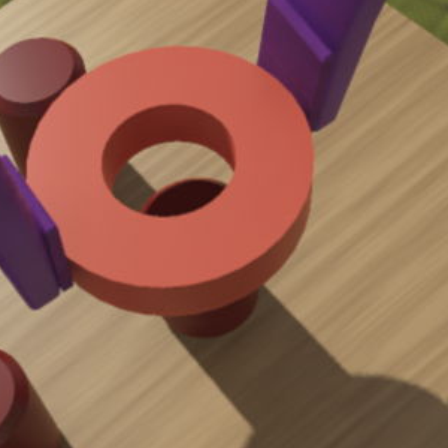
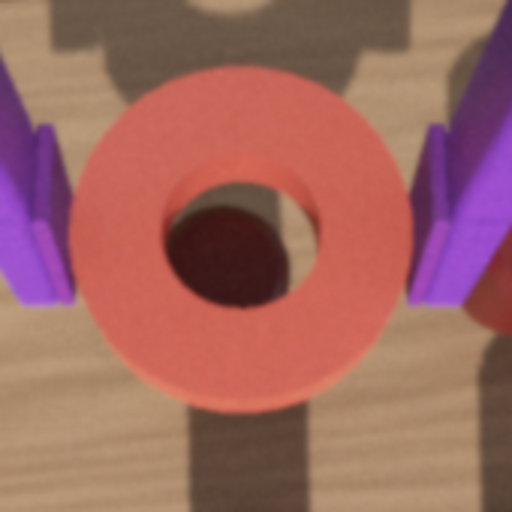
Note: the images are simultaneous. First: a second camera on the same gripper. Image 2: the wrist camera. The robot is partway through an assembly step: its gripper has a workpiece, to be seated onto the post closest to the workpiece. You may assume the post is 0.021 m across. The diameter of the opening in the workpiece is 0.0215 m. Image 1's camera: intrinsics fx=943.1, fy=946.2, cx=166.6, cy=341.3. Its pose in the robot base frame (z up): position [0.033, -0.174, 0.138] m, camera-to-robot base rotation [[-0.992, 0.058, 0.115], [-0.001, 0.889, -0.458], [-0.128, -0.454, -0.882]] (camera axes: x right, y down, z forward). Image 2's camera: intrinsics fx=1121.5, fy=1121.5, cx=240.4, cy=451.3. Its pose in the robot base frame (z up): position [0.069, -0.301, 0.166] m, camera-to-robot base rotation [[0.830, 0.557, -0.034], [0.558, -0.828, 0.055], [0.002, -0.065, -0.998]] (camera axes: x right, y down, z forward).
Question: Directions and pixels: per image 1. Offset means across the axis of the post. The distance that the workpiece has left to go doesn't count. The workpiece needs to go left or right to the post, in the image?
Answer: Right

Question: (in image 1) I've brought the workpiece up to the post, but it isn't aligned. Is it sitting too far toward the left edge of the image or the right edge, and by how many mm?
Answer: The left edge, 2.4 mm

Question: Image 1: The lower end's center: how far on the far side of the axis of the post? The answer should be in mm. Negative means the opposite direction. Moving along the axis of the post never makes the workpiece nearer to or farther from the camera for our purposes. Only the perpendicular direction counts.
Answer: -1.3

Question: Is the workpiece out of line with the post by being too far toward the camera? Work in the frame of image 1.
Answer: Yes

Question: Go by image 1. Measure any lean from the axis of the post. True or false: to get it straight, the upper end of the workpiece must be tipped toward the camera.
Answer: False
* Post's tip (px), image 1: (193, 218)
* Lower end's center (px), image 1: (174, 194)
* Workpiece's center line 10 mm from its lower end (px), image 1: (168, 159)
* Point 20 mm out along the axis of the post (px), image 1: (180, 146)
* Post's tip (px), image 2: (222, 269)
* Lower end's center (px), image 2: (240, 253)
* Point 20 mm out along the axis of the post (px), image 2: (220, 235)
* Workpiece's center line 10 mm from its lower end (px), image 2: (240, 231)
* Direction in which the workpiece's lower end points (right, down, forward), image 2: [0.00, 0.12, 0.99]
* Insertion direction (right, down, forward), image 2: [0.00, 0.07, 1.00]
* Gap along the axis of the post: 9.8 mm
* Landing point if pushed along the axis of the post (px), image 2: (240, 268)
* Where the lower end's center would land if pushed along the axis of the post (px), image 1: (180, 227)

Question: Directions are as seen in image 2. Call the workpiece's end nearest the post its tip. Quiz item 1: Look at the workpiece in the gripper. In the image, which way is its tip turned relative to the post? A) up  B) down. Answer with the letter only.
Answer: B
